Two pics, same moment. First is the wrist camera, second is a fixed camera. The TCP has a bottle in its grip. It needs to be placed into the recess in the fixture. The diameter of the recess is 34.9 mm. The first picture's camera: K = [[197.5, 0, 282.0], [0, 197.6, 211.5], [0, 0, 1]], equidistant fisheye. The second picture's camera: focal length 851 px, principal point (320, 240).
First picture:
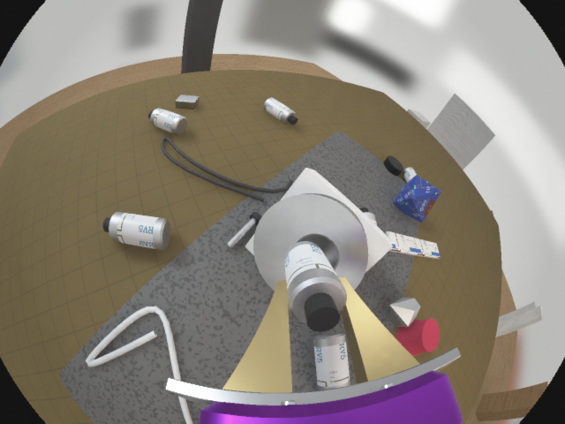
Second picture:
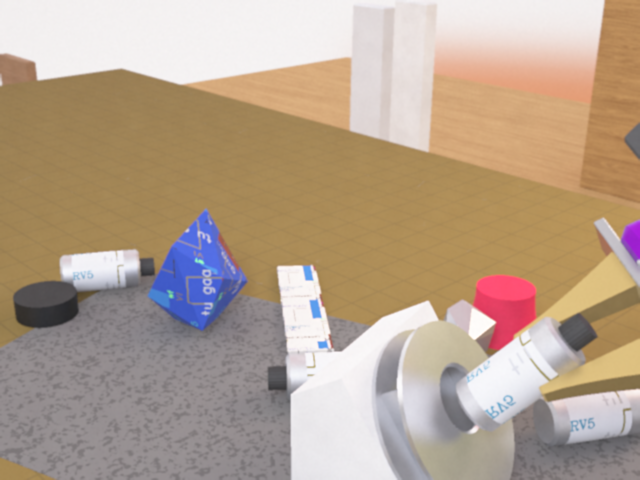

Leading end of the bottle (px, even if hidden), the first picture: (304, 258)
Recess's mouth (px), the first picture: (315, 256)
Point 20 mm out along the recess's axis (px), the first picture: (309, 266)
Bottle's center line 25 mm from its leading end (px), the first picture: (308, 273)
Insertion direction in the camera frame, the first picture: [0.37, -0.14, 0.92]
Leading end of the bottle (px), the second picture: (472, 408)
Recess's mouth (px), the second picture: (461, 397)
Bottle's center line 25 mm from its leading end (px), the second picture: (510, 381)
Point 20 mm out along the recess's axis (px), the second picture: (493, 388)
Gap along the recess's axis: 6.7 mm
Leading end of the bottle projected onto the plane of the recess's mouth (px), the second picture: (461, 411)
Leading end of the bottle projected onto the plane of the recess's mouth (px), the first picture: (306, 255)
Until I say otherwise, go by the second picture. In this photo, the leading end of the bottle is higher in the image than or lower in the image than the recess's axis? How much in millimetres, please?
6.7 mm lower
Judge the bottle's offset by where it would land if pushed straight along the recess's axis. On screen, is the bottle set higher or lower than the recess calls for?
lower
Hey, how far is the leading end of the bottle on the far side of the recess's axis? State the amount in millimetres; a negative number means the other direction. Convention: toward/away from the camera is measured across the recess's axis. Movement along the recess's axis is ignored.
-3.6
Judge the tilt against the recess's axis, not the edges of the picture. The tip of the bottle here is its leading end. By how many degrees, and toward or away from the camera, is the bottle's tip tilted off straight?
13 degrees, toward the camera.
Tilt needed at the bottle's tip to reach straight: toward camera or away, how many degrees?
Away, 13°
